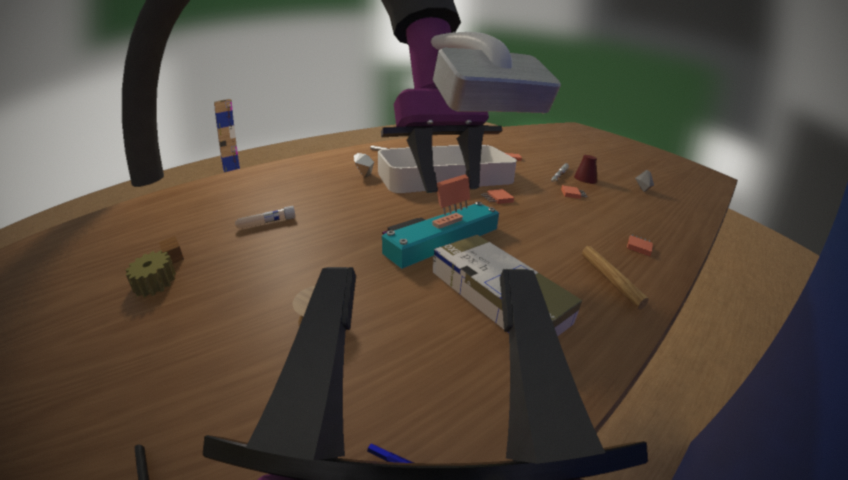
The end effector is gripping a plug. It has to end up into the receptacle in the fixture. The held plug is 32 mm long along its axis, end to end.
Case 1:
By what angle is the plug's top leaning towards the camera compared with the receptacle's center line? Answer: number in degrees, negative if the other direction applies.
13

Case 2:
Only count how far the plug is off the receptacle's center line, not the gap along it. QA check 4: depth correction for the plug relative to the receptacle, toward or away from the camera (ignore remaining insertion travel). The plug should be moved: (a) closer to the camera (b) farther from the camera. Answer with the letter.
a

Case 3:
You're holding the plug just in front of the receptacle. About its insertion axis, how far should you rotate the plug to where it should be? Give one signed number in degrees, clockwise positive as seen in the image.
-22°

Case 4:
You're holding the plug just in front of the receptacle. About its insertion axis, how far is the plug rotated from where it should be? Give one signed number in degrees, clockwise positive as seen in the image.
+22°

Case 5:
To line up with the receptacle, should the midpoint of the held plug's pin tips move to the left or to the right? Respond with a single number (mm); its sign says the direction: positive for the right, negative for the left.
-6

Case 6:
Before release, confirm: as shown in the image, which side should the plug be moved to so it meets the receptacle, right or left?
Left

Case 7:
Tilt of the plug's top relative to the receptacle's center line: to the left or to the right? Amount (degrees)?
Left, 10°

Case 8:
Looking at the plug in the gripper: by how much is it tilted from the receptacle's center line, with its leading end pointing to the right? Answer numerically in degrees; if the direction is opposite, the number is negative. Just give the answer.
10

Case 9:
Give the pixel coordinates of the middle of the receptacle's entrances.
(448, 218)

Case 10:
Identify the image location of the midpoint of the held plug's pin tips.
(455, 211)

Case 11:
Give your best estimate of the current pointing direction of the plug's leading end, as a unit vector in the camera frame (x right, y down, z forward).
[0.16, 0.75, 0.65]

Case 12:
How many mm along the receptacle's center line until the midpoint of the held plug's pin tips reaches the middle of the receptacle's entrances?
5 mm

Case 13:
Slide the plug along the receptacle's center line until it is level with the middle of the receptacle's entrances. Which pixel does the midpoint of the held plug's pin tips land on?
(455, 217)

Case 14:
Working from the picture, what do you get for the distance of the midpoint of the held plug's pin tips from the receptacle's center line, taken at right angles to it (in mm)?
8 mm
